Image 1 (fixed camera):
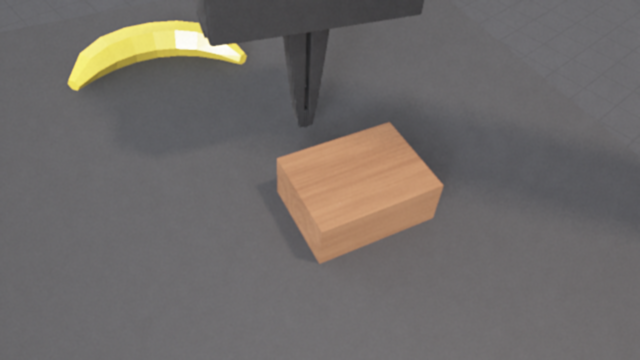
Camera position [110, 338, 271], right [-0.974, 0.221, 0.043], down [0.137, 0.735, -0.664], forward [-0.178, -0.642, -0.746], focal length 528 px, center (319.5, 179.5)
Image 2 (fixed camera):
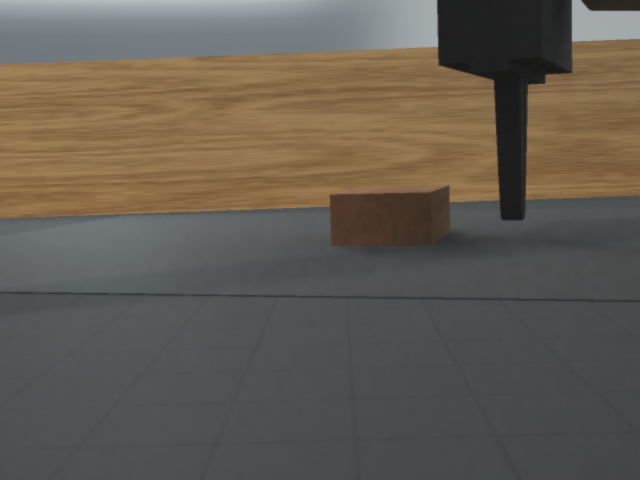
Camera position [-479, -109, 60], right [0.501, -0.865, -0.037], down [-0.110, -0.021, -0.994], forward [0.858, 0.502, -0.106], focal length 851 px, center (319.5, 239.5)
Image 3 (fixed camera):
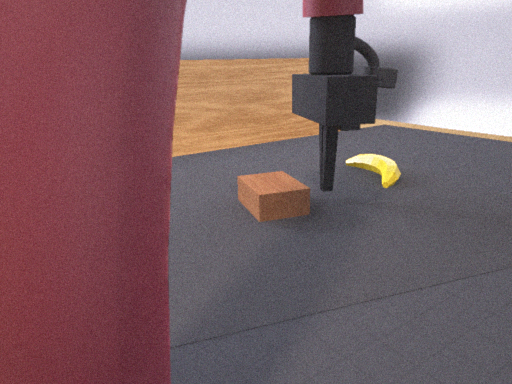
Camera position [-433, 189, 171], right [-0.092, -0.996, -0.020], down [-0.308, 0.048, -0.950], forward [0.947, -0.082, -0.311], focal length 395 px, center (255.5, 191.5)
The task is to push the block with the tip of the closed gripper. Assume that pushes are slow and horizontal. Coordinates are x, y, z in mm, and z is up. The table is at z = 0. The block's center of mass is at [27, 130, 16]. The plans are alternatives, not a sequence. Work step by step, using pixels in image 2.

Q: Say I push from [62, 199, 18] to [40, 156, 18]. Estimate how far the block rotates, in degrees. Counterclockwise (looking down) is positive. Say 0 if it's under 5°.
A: Center of mass: [393, 214]
Path: [328, 207] to [367, 210]
Looking along the push, its line passes 1 mm right of the center of mass.
The fingertip meets that side 41° from head-on, so it slides along it, and the force ends up left of the center of mass.
That turns it clockwise.
Answer: -8

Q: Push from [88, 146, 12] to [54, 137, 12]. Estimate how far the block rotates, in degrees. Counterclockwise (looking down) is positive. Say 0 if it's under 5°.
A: Center of mass: [393, 214]
Path: [409, 212] to [400, 216]
Looking along the push, its line passes 1 mm right of the center of mass.
That leaves almost no lever to turn it.
Answer: 0

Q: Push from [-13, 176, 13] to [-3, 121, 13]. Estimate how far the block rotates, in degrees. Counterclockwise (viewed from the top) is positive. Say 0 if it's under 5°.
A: Center of mass: [393, 214]
Path: [302, 224] to [386, 223]
Looking along the push, its line passes 31 mm right of the center of mass.
Pushing on the right turns it counterclockwise.
Answer: 35

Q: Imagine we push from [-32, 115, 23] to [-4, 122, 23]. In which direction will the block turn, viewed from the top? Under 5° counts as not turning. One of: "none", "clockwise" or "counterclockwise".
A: Center of mass: [393, 214]
Path: [373, 211] to [384, 207]
Looking along the push, its line passes 1 mm right of the center of mass.
That leaves almost no lever to turn it.
Answer: none

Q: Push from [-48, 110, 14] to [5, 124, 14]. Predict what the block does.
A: Center of mass: [393, 214]
Path: [368, 228] to [388, 219]
Looking along the push, its line passes 1 mm right of the center of mass.
That leaves almost no lever to turn it.
Answer: It slides along with almost no turn.
